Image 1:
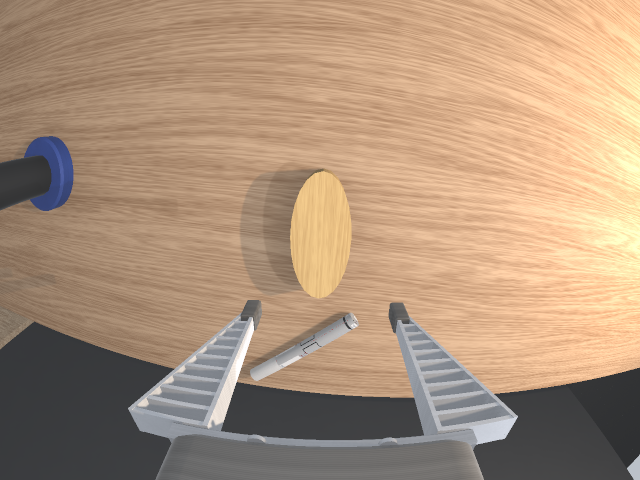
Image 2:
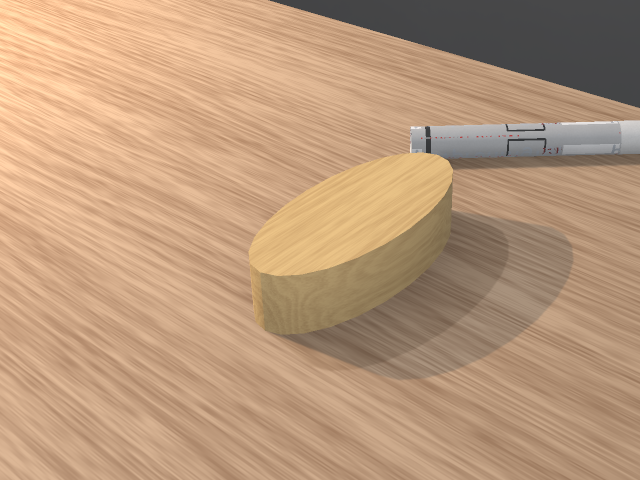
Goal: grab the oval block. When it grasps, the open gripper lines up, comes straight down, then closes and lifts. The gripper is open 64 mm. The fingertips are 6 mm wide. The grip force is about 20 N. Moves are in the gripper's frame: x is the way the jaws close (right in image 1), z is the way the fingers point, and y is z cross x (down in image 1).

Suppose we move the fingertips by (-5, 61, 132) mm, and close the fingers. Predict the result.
A finger catches its edge, and pushes it aside.

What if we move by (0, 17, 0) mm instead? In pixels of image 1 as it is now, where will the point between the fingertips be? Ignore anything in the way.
(324, 337)

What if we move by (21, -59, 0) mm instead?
(374, 191)
